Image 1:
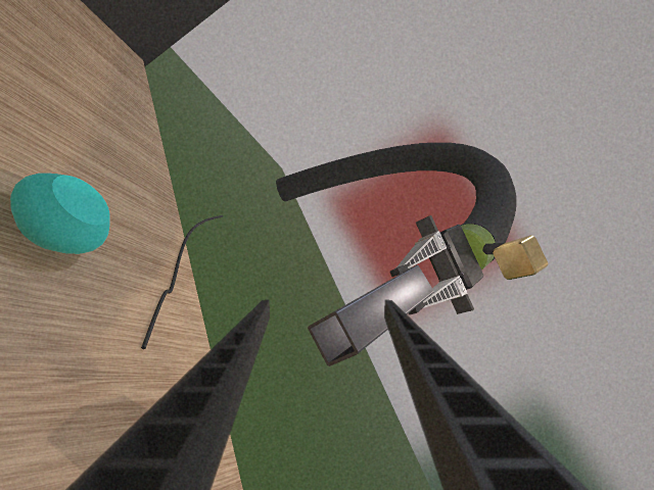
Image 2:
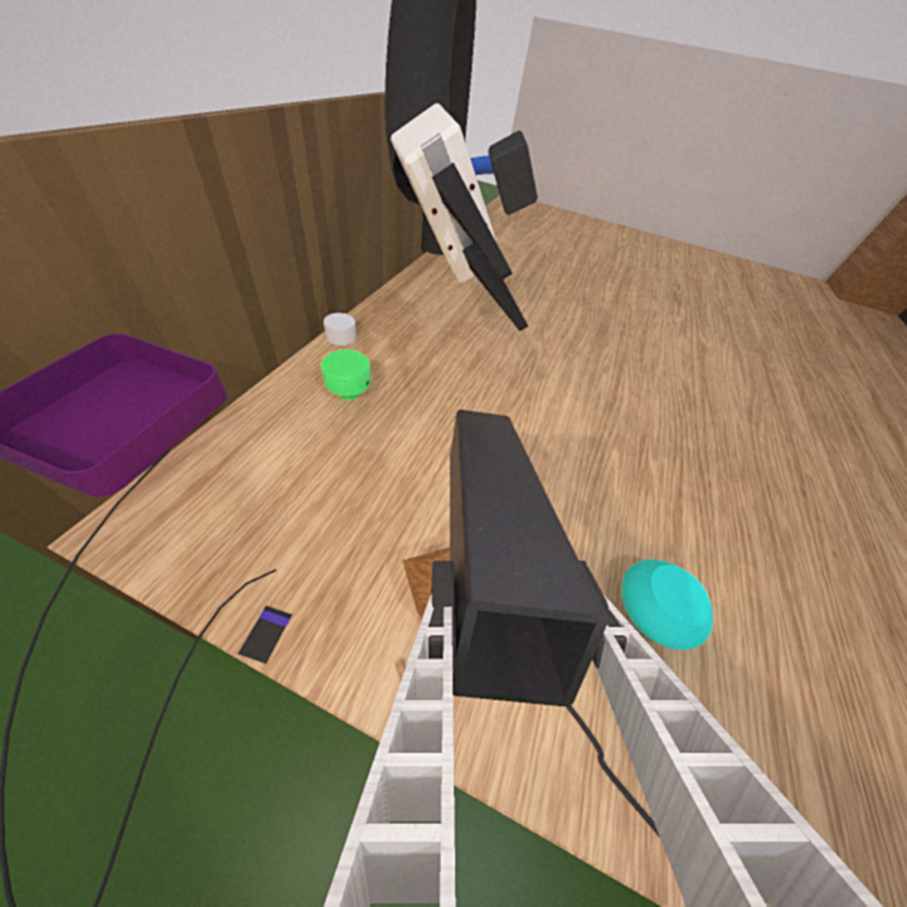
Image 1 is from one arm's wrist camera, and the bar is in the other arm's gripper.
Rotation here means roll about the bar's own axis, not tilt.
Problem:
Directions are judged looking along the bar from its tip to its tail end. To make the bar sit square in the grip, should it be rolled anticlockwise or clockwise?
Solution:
Clockwise

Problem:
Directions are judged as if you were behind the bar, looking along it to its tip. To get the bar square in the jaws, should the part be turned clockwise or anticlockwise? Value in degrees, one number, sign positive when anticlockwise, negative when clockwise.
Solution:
8

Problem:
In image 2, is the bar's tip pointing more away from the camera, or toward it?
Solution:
Away

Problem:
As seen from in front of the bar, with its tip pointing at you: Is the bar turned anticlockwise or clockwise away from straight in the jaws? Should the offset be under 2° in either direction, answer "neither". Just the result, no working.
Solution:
Anticlockwise

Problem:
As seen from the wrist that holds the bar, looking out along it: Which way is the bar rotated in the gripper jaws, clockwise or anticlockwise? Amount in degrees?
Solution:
Clockwise, 8°
